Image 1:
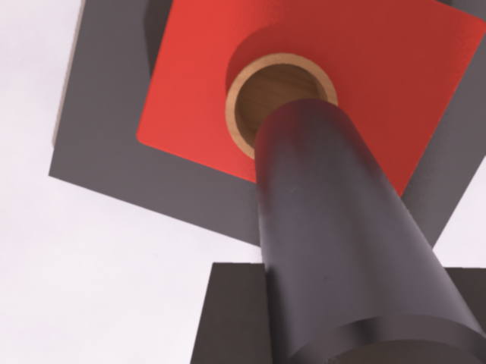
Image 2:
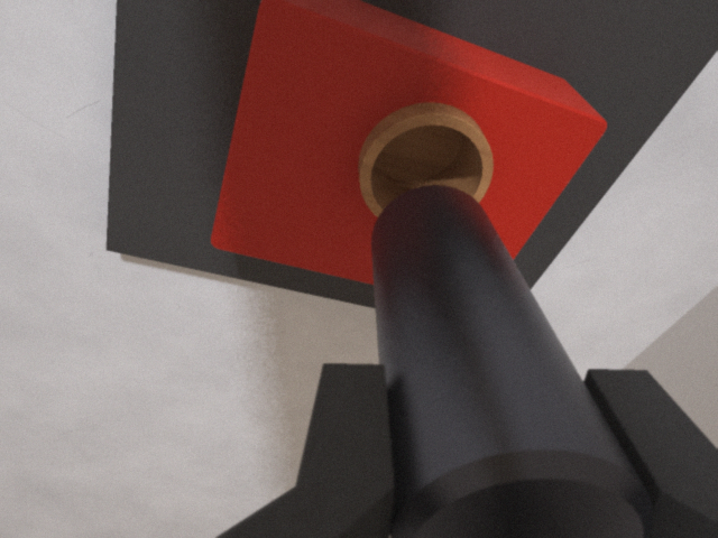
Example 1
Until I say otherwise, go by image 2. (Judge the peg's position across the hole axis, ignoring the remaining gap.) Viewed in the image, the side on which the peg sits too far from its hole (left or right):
Left

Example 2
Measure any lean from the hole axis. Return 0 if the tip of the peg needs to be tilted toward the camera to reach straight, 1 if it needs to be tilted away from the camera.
0

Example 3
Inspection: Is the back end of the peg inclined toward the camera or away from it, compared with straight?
The back end is inclined 11° toward the camera.

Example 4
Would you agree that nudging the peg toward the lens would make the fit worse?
Yes
